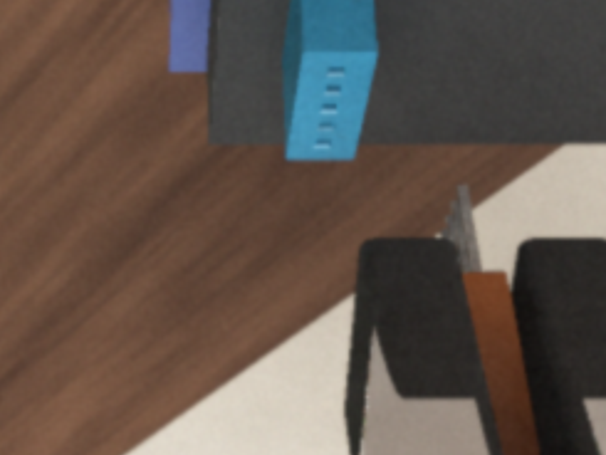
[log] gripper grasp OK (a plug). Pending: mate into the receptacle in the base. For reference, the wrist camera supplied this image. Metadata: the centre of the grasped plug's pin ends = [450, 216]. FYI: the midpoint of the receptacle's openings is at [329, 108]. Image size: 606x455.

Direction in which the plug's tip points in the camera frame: [-0.08, -0.91, 0.41]
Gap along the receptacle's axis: 1.2 mm
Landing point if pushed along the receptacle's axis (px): [449, 203]
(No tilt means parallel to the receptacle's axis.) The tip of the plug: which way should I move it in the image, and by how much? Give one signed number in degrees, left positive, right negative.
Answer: -4°
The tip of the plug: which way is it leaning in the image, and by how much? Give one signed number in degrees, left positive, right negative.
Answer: 4°
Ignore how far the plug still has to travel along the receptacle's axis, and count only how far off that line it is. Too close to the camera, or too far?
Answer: Too far.
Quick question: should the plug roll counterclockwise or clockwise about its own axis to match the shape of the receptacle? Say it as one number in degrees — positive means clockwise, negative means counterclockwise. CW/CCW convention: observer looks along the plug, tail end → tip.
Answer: 0
